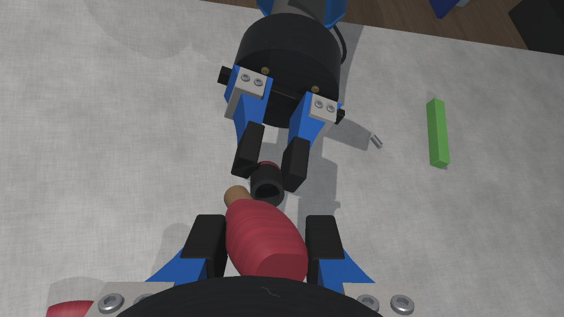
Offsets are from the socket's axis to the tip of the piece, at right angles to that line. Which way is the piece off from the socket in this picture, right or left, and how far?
Left, 15 mm
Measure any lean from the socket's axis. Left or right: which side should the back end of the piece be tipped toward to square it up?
Left
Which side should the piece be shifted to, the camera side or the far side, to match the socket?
The far side, 11 mm.
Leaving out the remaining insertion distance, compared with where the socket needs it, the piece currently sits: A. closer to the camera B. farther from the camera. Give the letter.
A
